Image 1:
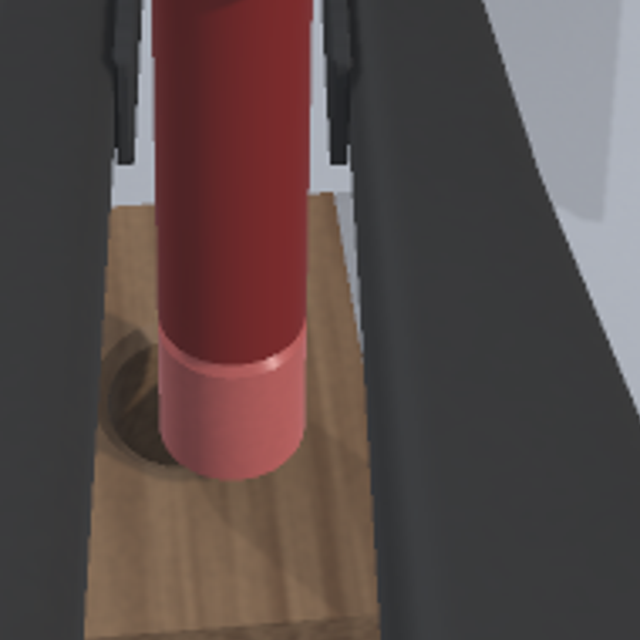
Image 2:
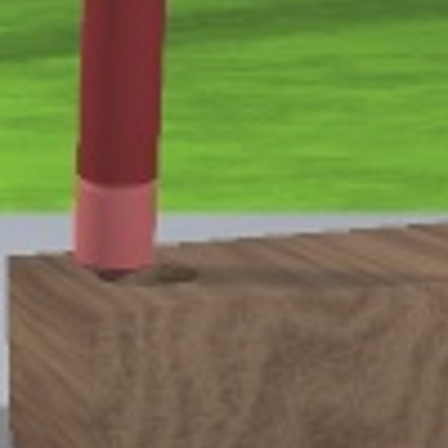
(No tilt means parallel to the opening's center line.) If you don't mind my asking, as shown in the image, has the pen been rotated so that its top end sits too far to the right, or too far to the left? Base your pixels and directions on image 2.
Its top end sits 3.3° too far to the right.
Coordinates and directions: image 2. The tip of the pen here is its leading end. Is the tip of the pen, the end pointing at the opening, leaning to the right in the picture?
No
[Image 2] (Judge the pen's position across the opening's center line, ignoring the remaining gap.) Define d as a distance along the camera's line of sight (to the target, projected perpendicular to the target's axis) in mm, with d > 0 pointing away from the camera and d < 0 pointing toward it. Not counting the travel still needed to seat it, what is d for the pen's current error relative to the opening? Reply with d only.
3
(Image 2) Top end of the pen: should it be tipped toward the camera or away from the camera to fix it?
away
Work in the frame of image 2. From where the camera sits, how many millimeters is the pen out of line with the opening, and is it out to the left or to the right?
4 mm, to the left
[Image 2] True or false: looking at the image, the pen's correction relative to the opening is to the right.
True
